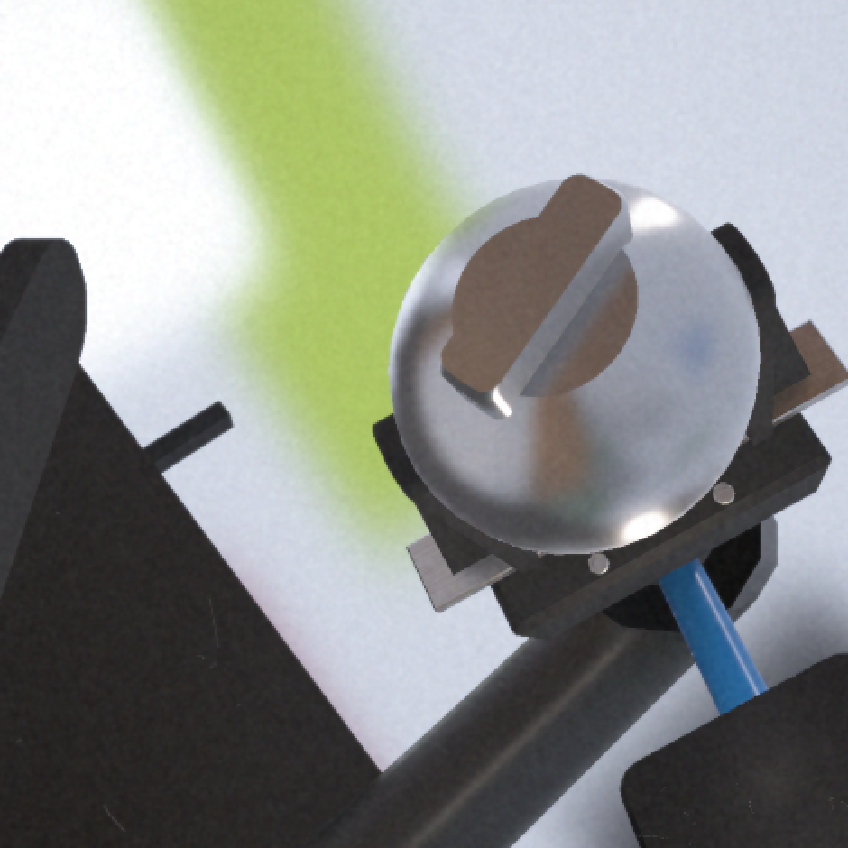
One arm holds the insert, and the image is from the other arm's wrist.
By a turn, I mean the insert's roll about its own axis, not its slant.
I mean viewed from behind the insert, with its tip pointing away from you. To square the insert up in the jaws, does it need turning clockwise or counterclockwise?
Counterclockwise

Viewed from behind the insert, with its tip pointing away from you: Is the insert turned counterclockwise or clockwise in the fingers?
Clockwise
